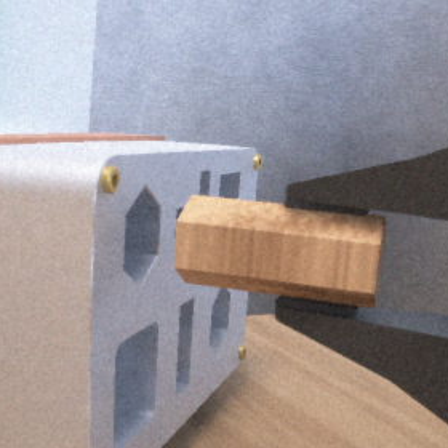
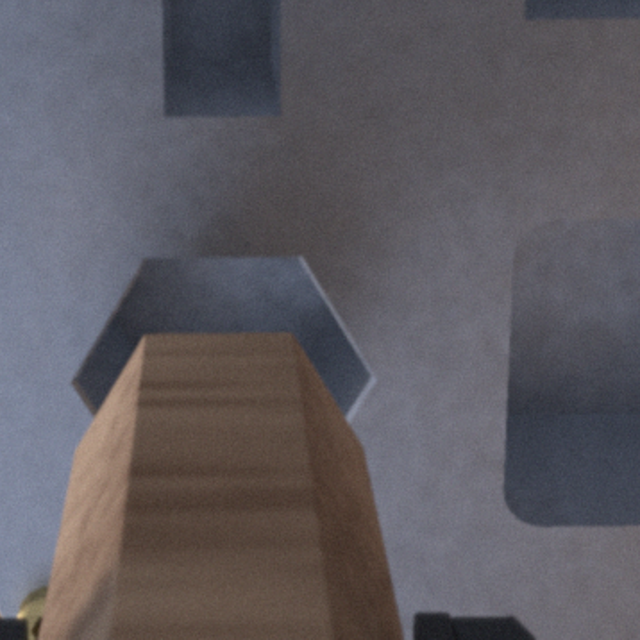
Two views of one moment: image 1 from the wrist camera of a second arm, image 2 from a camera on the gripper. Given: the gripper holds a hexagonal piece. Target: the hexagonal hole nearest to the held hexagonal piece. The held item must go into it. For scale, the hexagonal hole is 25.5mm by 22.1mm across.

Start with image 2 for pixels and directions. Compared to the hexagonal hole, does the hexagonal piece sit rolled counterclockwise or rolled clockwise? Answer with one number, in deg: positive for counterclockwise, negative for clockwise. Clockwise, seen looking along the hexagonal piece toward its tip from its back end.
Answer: 0.0
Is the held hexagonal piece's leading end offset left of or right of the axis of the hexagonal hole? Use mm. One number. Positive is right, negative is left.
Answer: -0.4
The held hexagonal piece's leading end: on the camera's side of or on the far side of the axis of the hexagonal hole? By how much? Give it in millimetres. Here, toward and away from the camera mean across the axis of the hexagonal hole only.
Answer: camera's side, 1.1 mm
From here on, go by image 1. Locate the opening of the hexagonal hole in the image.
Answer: [143, 236]
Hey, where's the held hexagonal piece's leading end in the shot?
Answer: [188, 239]
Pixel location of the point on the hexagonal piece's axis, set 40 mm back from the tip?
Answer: [351, 259]
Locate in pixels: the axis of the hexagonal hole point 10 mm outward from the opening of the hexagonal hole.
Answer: [181, 240]
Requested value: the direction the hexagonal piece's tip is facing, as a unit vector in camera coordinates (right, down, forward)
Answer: [-0.96, -0.14, 0.23]
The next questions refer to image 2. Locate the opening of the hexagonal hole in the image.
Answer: [224, 381]
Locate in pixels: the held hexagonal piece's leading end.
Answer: [219, 448]
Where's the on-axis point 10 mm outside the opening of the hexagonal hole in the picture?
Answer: [225, 449]
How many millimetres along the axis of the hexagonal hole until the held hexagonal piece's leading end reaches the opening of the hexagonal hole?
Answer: 11.5 mm
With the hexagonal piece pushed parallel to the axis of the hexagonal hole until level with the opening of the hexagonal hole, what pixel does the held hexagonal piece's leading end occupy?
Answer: [219, 369]
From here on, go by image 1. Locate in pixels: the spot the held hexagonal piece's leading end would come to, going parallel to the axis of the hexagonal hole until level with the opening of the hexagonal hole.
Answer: [144, 234]
